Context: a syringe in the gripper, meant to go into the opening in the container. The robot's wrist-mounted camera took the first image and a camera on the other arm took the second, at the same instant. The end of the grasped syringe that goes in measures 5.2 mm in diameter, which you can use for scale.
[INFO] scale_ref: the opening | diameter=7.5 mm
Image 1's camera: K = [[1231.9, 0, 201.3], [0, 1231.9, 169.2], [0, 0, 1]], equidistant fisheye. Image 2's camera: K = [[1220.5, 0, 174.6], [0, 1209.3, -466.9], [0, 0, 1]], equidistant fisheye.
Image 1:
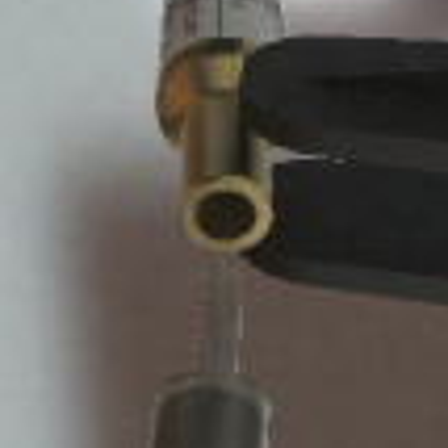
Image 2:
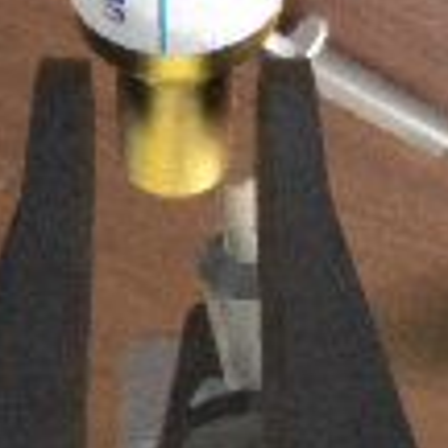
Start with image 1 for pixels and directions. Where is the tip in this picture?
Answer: [224, 273]

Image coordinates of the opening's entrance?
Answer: [225, 216]

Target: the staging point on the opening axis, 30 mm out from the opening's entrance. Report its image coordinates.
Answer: [227, 393]

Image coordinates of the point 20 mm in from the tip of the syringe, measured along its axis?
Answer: [212, 403]

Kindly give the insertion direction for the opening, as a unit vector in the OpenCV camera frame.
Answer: [0.01, -0.56, 0.83]

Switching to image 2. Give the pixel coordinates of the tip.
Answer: [235, 171]

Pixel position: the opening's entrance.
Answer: [175, 154]

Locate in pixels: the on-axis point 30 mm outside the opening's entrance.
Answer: [175, 291]

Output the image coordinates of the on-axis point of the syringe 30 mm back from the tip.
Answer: [254, 288]

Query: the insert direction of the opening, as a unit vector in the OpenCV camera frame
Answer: [0.00, -0.91, -0.42]

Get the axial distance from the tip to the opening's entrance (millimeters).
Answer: 3.1 mm

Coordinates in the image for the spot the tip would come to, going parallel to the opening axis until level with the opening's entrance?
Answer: [236, 154]

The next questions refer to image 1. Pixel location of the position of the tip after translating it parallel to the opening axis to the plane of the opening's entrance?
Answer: [224, 257]

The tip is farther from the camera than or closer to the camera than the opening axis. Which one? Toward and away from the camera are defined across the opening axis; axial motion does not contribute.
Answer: farther

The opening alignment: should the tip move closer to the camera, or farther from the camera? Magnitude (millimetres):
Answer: closer, 6.2 mm

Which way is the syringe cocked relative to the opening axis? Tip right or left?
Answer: right

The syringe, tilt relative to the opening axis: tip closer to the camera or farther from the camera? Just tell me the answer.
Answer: closer

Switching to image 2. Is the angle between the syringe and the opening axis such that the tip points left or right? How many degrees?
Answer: left, 6 deg

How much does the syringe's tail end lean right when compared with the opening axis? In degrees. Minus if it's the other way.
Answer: 6
